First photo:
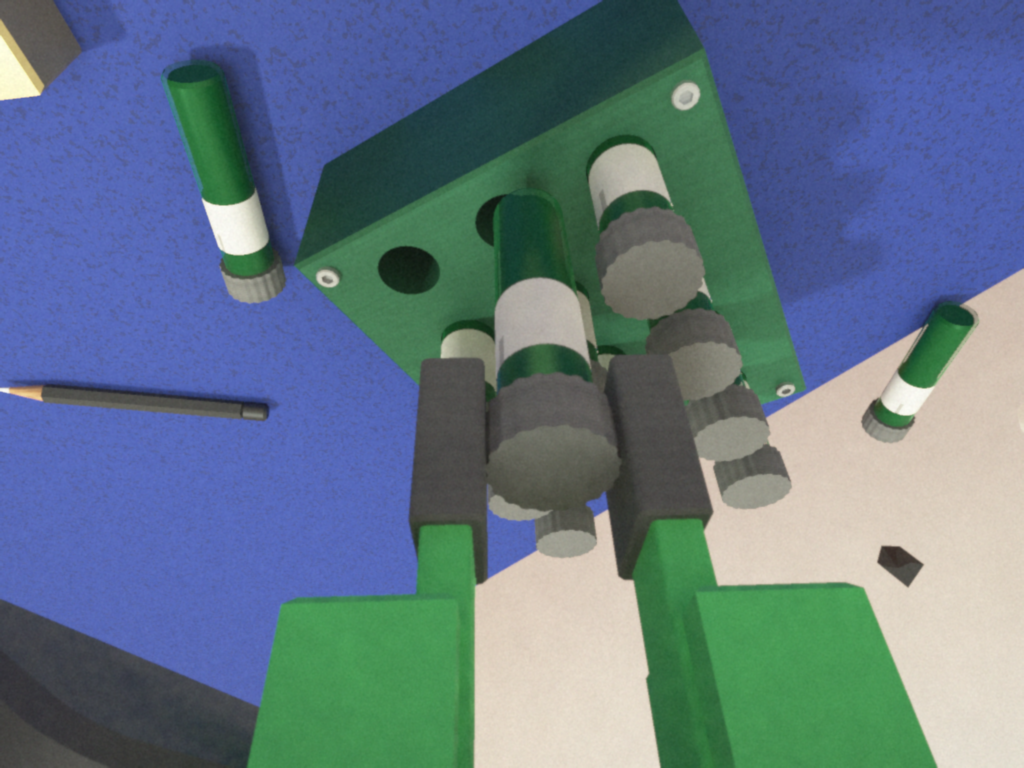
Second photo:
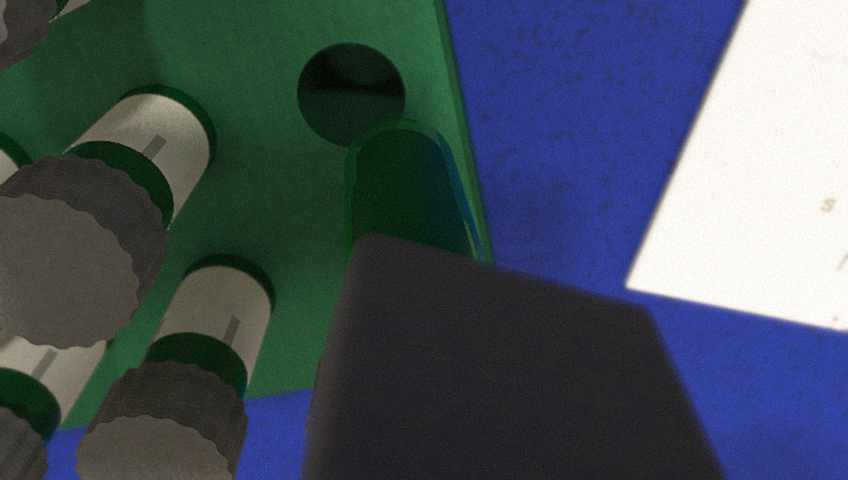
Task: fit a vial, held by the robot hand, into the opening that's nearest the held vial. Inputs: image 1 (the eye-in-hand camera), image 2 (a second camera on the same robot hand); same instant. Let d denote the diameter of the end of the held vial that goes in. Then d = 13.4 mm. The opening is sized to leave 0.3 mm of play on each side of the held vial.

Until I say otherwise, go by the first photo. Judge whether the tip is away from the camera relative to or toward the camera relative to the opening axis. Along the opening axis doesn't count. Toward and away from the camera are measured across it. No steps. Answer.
toward
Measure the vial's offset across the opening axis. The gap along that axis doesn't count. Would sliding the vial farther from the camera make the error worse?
No
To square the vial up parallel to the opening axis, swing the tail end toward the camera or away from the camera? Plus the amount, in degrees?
away, 6°
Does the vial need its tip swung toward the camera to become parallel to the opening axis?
yes
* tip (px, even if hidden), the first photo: (528, 217)
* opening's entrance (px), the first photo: (508, 222)
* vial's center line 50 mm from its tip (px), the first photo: (546, 400)
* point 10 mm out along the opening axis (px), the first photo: (509, 252)
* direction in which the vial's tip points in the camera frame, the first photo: [-0.03, -0.69, 0.72]
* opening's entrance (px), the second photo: (351, 96)
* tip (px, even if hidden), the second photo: (399, 167)
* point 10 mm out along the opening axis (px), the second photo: (343, 124)
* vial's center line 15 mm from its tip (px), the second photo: (408, 228)
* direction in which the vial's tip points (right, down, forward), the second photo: [-0.10, -0.51, 0.86]
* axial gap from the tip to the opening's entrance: 9.4 mm
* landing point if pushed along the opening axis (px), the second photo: (401, 138)
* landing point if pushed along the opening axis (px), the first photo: (525, 190)
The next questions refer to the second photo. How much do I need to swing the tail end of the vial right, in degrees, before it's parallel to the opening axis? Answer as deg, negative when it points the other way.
-6
